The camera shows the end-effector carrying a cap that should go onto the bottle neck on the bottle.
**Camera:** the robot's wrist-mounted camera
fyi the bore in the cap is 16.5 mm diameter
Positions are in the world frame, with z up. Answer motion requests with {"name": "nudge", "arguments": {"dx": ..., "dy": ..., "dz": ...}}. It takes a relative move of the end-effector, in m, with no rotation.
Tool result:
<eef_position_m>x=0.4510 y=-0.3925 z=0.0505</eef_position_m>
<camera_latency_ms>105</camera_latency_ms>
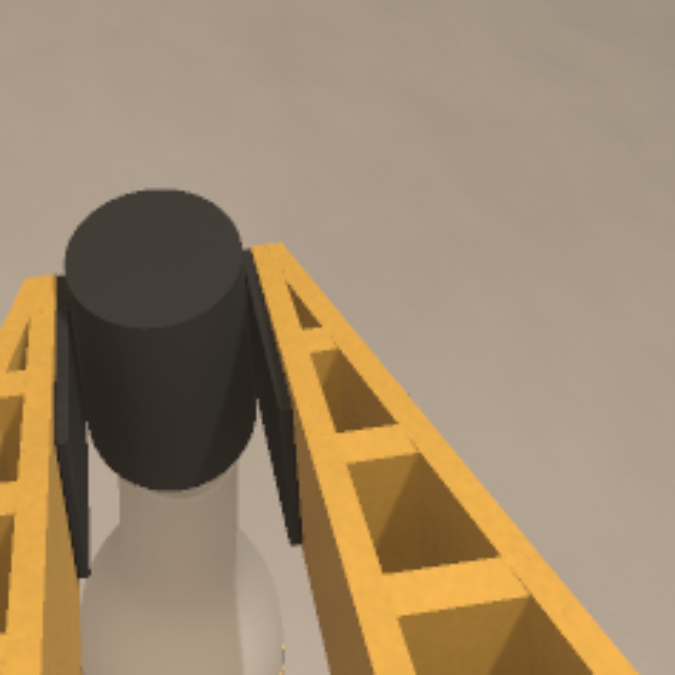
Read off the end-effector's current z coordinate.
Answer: 0.0505 m
